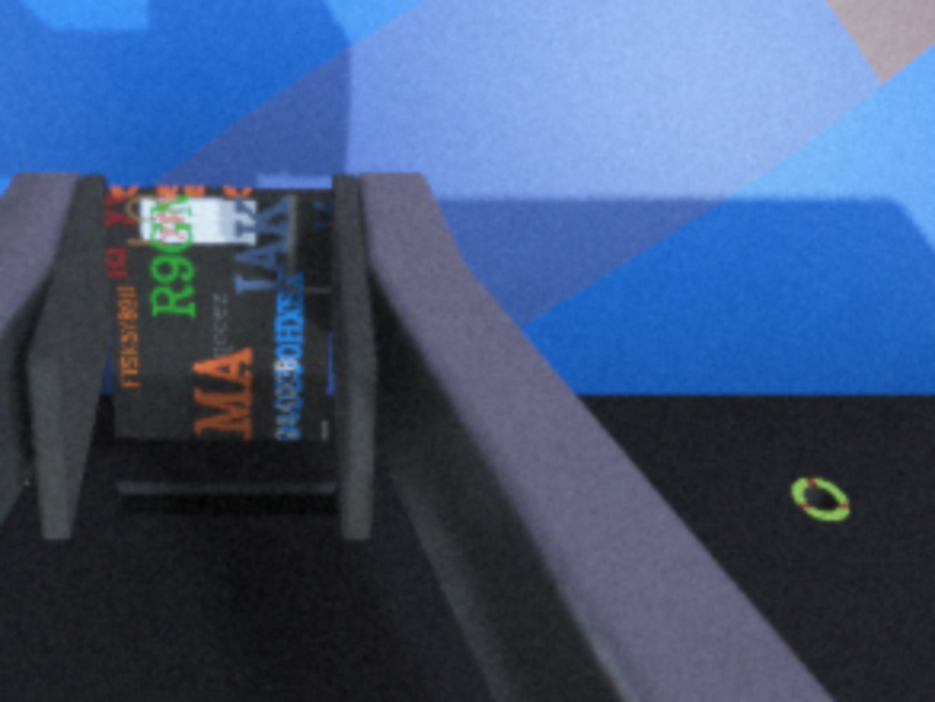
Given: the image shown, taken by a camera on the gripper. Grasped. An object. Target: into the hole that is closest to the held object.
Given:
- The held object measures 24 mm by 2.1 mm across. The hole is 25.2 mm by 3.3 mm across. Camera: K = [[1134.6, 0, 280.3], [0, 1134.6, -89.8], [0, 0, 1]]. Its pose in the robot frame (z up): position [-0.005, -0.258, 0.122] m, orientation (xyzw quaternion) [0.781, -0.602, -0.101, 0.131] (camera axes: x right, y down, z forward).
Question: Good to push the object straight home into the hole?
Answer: Yes. It's lined up and straight, so push it straight in.

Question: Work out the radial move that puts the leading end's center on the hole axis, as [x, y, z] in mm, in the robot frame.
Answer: [0.1, -0.3, 0.3]

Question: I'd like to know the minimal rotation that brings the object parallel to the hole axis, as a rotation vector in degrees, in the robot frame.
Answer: [0, 0, 1]

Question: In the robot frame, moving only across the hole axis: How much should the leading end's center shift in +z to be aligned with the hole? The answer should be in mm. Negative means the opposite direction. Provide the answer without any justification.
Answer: 0.3

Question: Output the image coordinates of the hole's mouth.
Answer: (225, 499)

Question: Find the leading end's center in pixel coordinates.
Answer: (221, 432)

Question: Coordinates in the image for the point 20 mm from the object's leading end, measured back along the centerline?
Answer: (220, 287)

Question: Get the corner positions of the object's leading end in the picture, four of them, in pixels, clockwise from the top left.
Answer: (118, 425), (325, 426), (326, 440), (115, 439)

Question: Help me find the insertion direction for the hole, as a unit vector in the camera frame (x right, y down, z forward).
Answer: [0.00, 0.95, 0.33]

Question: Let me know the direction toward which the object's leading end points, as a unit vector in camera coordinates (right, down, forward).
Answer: [-0.01, 0.95, 0.32]

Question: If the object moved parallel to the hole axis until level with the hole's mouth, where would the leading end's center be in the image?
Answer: (222, 496)

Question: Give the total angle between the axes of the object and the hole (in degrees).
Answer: 1
